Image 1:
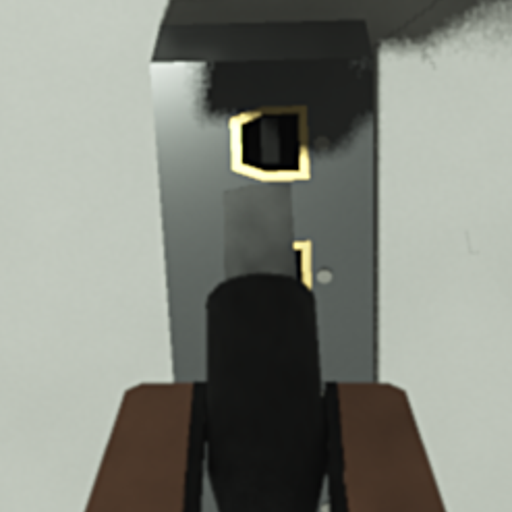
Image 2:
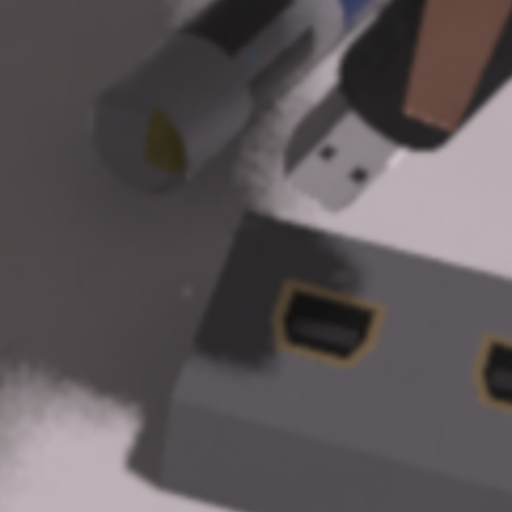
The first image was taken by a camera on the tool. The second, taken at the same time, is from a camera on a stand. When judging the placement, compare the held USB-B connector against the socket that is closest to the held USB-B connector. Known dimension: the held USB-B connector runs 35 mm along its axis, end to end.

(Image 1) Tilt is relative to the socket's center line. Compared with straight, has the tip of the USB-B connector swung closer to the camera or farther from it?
closer
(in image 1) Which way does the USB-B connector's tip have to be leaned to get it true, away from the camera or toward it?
Away
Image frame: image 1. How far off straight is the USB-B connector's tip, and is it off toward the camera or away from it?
26.6°, toward the camera
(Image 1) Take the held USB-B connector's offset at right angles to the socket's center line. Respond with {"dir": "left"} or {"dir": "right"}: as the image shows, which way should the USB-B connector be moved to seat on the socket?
{"dir": "right"}
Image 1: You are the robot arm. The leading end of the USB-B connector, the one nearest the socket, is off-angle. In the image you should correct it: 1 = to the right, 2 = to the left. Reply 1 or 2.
1
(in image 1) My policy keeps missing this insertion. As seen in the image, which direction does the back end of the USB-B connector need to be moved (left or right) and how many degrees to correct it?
Left, 2.6 degrees
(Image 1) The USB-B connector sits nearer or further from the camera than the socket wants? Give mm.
Nearer, 3 mm.
